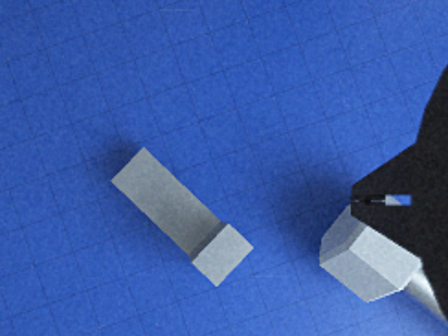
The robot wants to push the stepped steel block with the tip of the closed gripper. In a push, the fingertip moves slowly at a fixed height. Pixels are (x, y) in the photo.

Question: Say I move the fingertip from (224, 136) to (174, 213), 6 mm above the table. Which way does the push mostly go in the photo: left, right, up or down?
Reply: down

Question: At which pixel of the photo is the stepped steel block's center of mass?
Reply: (190, 224)

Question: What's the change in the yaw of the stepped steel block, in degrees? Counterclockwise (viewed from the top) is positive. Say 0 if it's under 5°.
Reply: 31
